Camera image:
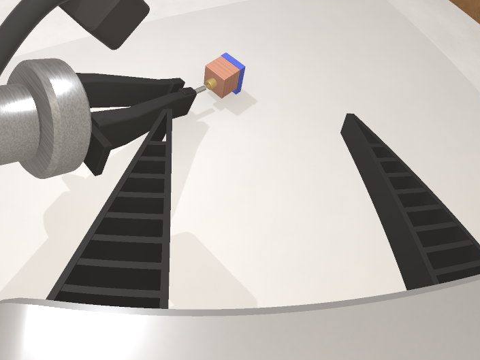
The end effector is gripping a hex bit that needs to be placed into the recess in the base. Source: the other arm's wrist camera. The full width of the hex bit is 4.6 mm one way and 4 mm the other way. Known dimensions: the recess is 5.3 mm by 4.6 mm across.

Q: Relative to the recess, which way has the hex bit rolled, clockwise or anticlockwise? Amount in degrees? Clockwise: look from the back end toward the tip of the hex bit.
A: Can't tell exactly from this view: probably between 61° clockwise and 24° anticlockwise. I'd look again from closer, or from another side.

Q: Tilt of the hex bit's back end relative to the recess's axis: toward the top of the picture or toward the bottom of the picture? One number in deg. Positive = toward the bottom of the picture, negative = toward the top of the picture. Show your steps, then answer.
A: Tip at (205, 87)
10 mm back along its center line: (195, 91)
If it were straight, that would be at (196, 92)
The difference has a component of 1.7 px toward the top of the picture
At about 1.17 px/mm, that's 1.7 / 1.17 = 1.5 mm
Its back end leans asin(1.5 / 10) = 9° that way, so its tip points toward the bottom of the picture
Answer: -9

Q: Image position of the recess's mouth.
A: (208, 85)

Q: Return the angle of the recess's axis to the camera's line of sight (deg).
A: 59°

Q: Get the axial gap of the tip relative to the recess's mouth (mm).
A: 3.5 mm

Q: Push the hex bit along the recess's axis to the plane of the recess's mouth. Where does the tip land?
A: (208, 85)

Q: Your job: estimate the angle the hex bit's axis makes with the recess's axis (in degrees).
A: 10°
